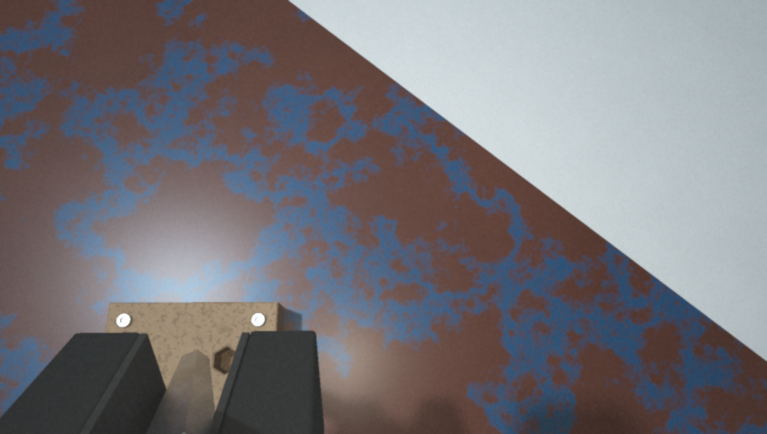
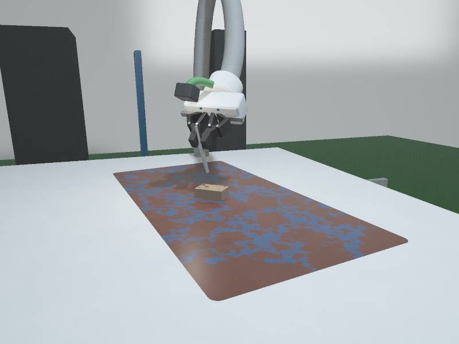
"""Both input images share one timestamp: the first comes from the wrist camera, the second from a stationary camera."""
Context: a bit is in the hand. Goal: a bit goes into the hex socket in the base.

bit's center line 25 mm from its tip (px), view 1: (191, 379)
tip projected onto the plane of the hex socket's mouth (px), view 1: (219, 364)
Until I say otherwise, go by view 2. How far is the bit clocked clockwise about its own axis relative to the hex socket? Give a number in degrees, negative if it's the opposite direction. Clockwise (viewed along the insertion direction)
7
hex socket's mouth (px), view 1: (225, 360)
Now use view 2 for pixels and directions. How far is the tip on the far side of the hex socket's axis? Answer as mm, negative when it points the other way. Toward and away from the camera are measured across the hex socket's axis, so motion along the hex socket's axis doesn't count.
0
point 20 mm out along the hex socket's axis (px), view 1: (206, 360)
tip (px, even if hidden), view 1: (194, 364)
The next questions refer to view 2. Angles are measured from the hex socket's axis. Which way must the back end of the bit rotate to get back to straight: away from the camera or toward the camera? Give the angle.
Toward the camera, 13°
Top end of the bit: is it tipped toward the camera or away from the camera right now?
away
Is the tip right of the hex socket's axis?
yes
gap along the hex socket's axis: 24 mm
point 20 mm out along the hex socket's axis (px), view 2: (206, 175)
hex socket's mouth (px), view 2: (206, 186)
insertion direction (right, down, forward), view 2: [0.01, 0.97, 0.24]
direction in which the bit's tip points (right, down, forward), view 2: [0.23, 0.97, 0.03]
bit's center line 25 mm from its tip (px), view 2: (203, 158)
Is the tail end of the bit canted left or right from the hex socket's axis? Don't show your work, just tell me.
left
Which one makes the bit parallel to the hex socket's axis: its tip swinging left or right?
left
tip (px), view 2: (207, 172)
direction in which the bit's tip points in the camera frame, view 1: [-0.36, 0.18, 0.91]
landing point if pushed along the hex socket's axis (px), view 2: (207, 186)
